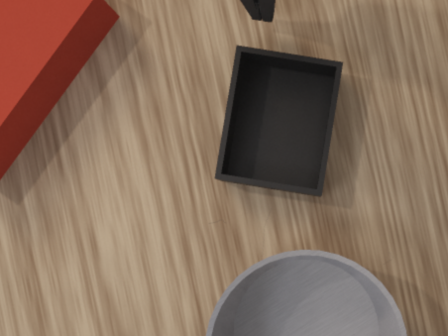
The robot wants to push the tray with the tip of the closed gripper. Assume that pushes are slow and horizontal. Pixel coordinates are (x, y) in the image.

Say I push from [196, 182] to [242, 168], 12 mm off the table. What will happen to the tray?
It slides, and turns counterclockwise by about 20° (seen from above).
